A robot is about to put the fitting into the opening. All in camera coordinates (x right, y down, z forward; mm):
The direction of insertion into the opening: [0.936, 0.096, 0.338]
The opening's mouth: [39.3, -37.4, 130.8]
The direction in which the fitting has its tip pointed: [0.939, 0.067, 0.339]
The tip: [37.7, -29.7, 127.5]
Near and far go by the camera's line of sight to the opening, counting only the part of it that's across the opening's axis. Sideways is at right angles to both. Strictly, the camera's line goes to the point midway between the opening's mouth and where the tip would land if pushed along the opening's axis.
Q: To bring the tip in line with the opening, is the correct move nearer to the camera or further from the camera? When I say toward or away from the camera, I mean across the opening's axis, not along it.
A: Further

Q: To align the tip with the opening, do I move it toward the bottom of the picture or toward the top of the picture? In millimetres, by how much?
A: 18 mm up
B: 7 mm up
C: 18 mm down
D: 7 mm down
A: B

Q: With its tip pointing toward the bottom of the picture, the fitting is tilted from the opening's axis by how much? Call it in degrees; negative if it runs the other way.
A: -2
